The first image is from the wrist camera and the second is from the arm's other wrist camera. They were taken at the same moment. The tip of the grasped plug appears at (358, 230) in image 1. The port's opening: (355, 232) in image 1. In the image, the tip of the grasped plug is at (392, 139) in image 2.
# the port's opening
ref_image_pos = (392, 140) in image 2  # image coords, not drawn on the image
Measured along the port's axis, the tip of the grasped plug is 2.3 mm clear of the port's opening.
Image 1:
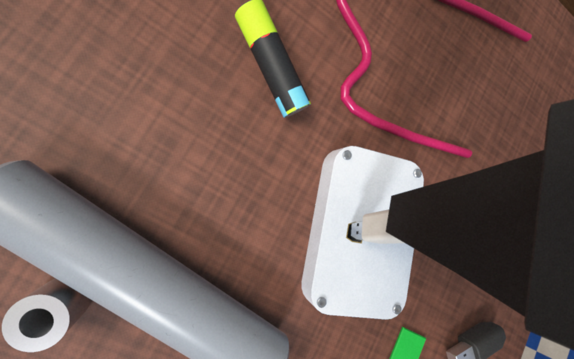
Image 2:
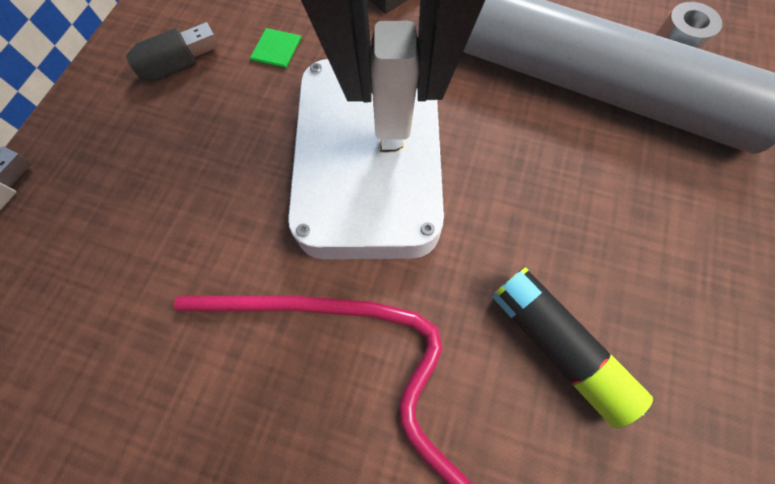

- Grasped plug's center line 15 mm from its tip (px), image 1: (377, 228)
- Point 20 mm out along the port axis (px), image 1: (380, 239)
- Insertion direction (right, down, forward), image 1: [-0.30, 0.03, 0.95]
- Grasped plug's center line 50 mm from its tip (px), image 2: (395, 46)
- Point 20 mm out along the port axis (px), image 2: (391, 102)
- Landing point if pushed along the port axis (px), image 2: (392, 143)
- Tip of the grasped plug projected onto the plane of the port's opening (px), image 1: (355, 230)
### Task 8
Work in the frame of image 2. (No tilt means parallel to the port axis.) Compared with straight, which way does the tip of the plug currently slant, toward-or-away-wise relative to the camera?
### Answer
Away from the camera
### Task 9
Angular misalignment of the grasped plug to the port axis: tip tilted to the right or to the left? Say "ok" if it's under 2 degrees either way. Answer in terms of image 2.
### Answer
ok
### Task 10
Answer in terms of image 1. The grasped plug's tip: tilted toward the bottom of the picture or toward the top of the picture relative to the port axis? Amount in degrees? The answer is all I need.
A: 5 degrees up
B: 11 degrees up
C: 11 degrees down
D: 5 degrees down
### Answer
C
